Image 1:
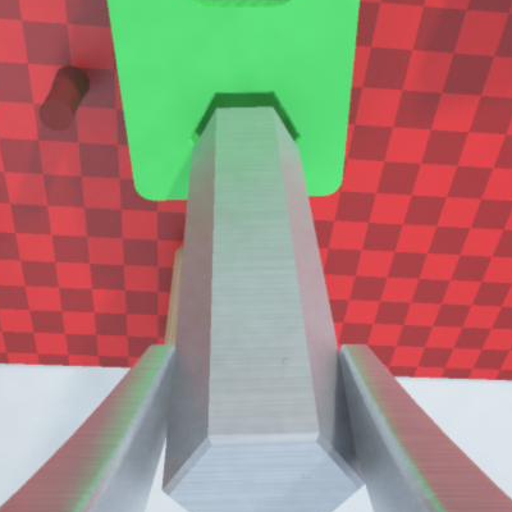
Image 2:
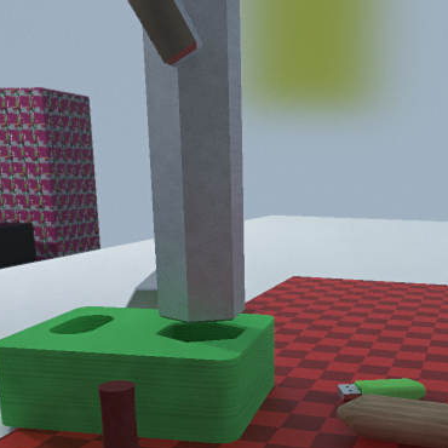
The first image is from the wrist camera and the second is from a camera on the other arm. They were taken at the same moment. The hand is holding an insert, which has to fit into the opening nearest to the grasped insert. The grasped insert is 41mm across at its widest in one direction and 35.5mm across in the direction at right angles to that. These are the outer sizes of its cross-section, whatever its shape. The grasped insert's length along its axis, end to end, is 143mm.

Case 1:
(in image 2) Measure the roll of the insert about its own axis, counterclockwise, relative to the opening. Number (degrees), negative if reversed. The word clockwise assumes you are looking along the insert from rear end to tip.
0
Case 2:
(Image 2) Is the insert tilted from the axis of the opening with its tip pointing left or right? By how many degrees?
0°
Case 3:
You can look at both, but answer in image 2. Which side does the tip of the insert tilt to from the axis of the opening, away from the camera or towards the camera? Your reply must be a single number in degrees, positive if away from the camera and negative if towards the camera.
0
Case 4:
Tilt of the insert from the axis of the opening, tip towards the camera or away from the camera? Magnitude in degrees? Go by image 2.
0°
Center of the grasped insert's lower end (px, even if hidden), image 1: (245, 149)
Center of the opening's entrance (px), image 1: (244, 138)
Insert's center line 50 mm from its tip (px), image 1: (249, 224)
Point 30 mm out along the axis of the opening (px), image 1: (246, 178)
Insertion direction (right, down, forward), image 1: [-0.03, -0.62, 0.79]
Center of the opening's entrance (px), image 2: (202, 330)
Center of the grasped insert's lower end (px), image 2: (203, 314)
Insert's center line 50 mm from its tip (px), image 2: (199, 205)
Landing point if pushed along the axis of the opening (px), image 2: (203, 330)
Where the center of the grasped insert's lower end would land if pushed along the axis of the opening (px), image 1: (244, 139)
